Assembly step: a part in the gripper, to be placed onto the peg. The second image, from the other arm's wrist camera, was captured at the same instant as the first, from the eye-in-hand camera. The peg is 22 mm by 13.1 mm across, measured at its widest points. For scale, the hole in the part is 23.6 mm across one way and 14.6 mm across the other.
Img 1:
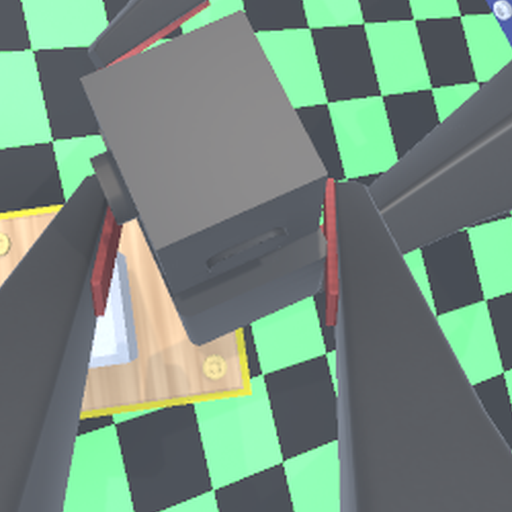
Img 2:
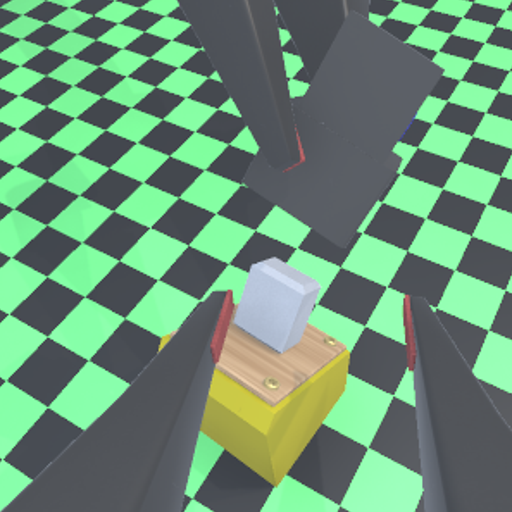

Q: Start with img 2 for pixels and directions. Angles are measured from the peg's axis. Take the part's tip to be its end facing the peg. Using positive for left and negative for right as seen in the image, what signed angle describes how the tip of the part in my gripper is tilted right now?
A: 11°

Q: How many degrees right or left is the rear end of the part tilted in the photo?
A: 11° right.

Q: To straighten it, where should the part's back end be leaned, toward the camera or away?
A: It should be leaned away from the camera.

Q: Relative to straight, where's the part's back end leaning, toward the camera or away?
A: It's leaning toward the camera.

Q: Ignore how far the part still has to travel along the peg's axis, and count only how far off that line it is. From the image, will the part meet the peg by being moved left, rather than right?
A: No

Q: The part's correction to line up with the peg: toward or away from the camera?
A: Away

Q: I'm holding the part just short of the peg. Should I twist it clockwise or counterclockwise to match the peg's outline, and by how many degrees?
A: Clockwise, 16 degrees.

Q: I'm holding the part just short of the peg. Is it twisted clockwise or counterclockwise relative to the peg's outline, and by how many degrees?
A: Counterclockwise, 16 degrees.

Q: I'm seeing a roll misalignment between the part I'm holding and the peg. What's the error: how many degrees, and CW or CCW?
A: 16° CCW

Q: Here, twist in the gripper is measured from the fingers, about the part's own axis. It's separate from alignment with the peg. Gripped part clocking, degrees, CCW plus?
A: +27°

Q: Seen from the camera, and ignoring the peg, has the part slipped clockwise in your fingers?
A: No

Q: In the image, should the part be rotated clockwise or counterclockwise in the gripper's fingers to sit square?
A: clockwise
